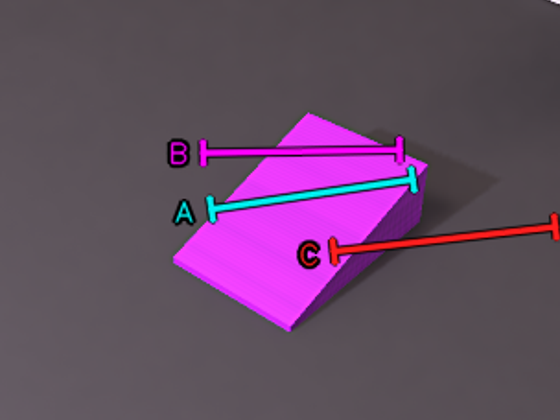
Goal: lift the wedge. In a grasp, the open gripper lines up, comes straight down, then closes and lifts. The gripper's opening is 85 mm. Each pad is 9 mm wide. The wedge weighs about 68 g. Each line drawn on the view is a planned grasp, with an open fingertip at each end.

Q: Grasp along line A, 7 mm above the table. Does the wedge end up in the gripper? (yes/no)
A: no
